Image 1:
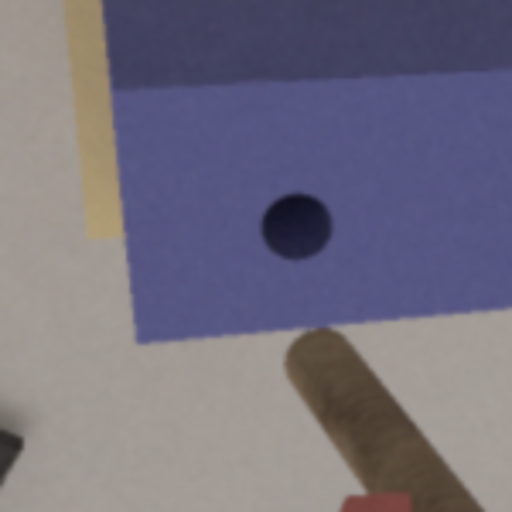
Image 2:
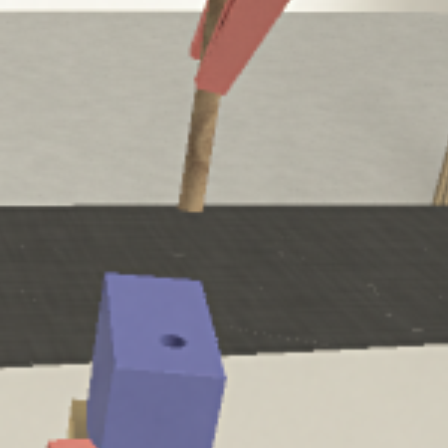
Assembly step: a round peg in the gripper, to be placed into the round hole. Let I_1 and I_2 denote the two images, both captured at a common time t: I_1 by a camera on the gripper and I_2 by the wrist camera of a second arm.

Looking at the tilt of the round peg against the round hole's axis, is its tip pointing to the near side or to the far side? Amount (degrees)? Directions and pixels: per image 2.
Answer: near side, 8 deg
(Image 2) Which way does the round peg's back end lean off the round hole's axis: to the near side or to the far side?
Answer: far side
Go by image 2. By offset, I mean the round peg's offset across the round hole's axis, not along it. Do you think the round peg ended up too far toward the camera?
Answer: Yes
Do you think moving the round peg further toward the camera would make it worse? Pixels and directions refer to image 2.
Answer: Yes
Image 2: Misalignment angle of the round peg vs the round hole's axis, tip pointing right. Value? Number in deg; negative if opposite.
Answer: 1
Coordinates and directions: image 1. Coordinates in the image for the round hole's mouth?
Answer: [297, 227]
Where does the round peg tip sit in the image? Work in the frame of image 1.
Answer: [318, 360]
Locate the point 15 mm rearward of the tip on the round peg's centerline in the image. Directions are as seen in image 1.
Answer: [376, 437]
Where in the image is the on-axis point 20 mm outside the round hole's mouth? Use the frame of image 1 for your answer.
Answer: [324, 298]
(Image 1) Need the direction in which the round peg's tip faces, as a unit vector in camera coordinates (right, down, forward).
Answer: [-0.45, -0.36, 0.82]
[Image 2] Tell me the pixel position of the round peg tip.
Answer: [190, 209]
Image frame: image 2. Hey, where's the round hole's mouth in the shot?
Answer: [172, 341]
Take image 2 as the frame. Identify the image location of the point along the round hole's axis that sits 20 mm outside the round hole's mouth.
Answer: [184, 269]
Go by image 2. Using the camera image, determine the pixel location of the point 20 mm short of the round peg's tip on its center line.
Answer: [202, 125]
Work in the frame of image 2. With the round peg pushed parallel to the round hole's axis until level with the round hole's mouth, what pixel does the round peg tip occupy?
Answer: [167, 345]
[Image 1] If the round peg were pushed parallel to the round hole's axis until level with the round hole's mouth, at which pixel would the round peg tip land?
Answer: [268, 214]
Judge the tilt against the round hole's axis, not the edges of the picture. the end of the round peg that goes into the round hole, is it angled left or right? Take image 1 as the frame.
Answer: left
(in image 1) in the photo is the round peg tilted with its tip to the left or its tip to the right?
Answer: left
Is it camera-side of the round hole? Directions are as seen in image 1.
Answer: Yes.
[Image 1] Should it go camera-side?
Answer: No.
